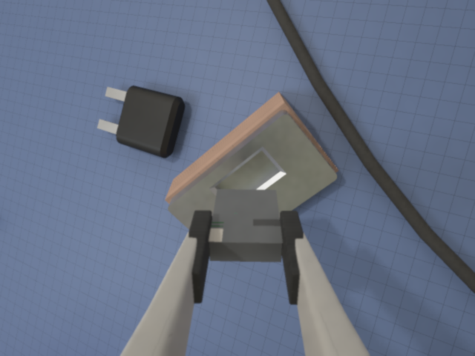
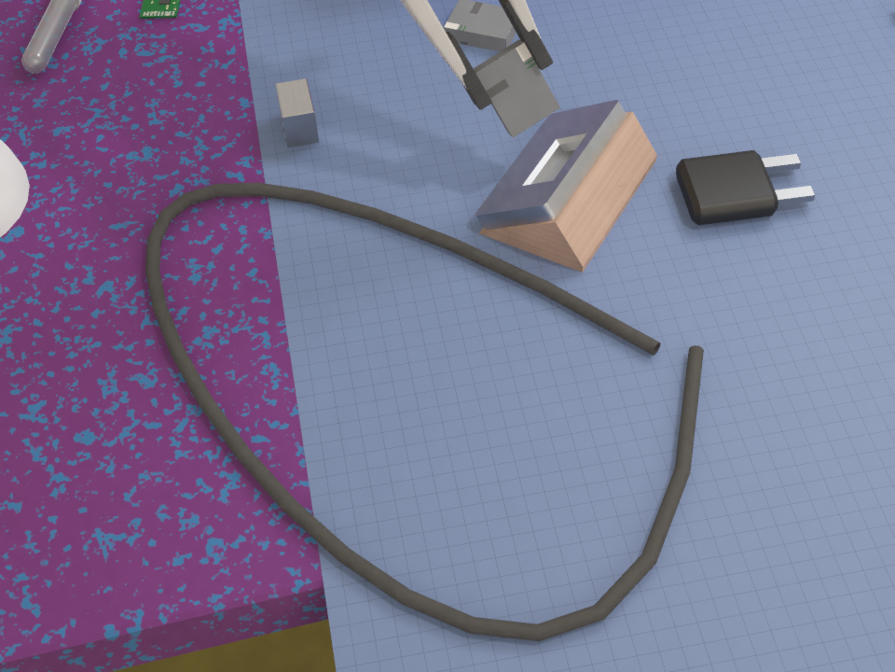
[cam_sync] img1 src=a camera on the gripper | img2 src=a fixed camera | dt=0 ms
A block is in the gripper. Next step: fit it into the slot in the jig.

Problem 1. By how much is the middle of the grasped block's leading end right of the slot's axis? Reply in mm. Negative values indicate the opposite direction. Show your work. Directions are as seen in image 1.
Leading end at (246, 197), slot at (247, 181)
Gap along the axis ≈ 23.0 mm
Pushed straight in, it lands at (245, 175)
Its miss has a component of 1.2 px left
Scale that way ≈ 1.98 px/mm
Offset = 1.2 / 1.98 = 0.6 mm
=> -0.6

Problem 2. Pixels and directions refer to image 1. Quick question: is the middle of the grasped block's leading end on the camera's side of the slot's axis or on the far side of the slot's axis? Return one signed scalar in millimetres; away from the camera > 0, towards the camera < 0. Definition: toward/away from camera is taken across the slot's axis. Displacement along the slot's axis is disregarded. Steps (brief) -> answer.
Image 1: leading end at (246, 197), slot at (247, 181)
Image 2: leading end at (534, 120), slot at (554, 159)
Let g be the gap along the axis, d the offset away from image 1's camera, and s the offset to the right in image 1
s ≈ -0.6 mm
In image 1 it looks 7.4 mm out along the axis: 0.44 g + 0.9 d = 7.4
In image 2 it looks 19.8 mm out along the axis: 0.91 g + 0.4 d - 0.06 s = 19.8
Solving: g = 23.1 mm, d = -3.1 mm
=> -3.1

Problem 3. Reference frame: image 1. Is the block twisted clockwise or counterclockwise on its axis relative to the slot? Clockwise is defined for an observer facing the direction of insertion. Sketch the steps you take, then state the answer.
Across its leading end, its midline runs from (217, 197) to (275, 198)
Matched to the slot, that would run from (224, 212) to (269, 182)
So it's rolled about 40° clockwise
=> Clockwise

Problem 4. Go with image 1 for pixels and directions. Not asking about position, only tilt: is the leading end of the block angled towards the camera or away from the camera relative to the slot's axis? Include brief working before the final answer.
If it were straight, the block would be seen about 29° from end-on
It's seen about 33° from end-on
Its back end leans 33 - 29 = 4° away from the camera, so its leading end points towards the camera
=> Towards

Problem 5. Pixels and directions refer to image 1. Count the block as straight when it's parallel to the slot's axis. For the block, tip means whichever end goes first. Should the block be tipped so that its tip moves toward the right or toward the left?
Its tip should move toward the left.
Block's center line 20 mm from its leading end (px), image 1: (245, 226)
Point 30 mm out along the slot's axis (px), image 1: (248, 212)
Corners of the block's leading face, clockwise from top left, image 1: (217, 188), (276, 189), (275, 206), (218, 206)
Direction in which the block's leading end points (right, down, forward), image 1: [0.03, -0.50, 0.87]
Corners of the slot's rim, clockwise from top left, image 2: (557, 141), (581, 136), (552, 178), (527, 182)
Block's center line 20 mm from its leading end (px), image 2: (513, 83)
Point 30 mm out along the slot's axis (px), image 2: (523, 107)
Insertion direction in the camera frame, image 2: [0.51, 0.73, 0.46]
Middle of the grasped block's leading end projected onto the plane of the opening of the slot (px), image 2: (558, 160)
